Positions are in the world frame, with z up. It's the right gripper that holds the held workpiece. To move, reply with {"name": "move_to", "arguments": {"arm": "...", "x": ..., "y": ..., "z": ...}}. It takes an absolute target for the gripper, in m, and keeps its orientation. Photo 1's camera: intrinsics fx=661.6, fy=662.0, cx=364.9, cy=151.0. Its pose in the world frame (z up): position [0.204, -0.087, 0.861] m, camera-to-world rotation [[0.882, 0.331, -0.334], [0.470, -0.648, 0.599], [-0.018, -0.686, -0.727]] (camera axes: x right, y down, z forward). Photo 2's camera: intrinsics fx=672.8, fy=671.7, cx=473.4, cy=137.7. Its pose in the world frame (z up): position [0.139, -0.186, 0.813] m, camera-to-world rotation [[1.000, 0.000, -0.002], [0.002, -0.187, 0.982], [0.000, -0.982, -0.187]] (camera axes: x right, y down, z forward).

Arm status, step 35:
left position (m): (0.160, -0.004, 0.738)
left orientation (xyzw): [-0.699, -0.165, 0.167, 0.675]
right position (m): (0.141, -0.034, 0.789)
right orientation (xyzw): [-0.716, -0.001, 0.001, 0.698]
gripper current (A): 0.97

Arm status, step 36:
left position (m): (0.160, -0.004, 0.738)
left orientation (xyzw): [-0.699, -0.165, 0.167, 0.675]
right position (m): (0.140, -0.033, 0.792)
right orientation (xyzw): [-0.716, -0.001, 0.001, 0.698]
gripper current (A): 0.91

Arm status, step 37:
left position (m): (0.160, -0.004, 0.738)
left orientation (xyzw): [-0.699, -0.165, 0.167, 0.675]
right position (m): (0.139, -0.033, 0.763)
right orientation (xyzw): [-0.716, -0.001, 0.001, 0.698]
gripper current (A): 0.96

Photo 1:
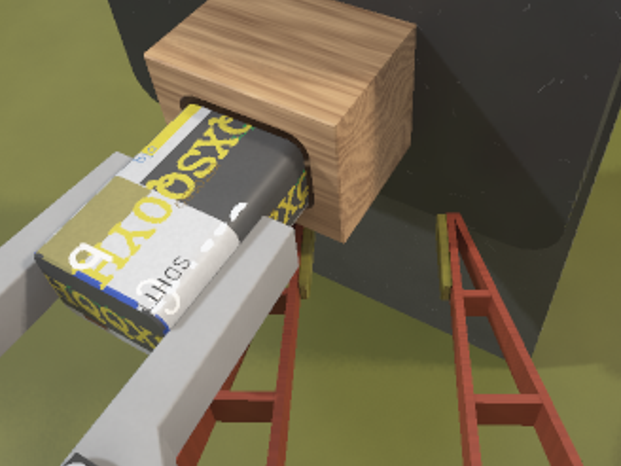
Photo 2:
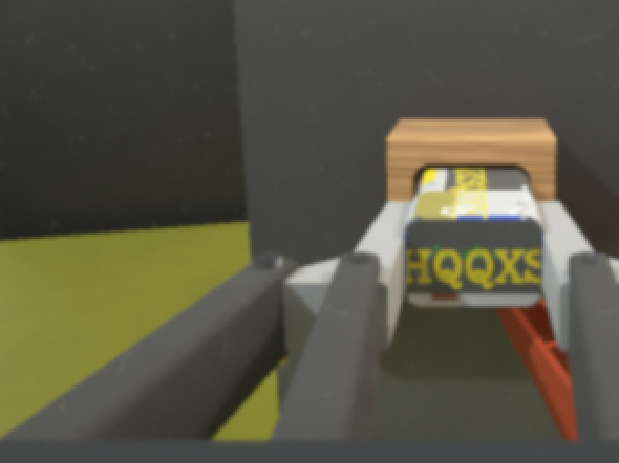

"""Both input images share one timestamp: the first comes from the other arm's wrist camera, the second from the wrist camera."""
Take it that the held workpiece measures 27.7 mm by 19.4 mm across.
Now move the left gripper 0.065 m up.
{"name": "move_to", "arguments": {"arm": "left", "x": 0.160, "y": -0.004, "z": 0.803}}
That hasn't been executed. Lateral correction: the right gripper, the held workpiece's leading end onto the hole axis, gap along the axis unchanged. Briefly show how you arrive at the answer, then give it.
Now at (0.139, -0.033, 0.763)
Move by (-0.001, 0.000, 0.000)
x: 0.139 - 0.001 = 0.138
y: -0.033 + 0.000 = -0.033
z: 0.763 + 0.000 = 0.763
Final answer: {"name": "move_to", "arguments": {"arm": "right", "x": 0.138, "y": -0.033, "z": 0.763}}
